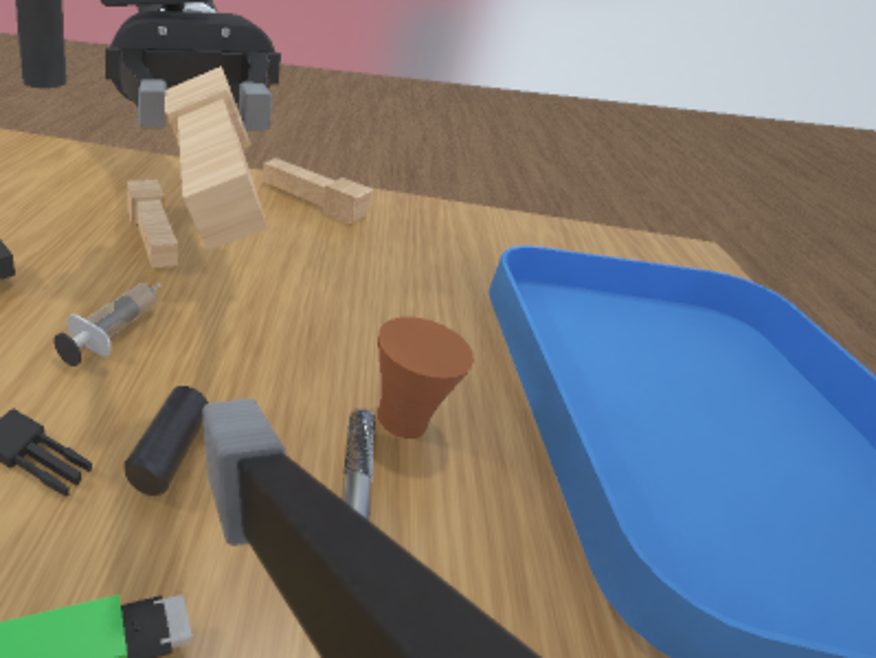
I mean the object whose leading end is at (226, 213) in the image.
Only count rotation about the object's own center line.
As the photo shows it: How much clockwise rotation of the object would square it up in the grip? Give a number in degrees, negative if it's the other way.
24
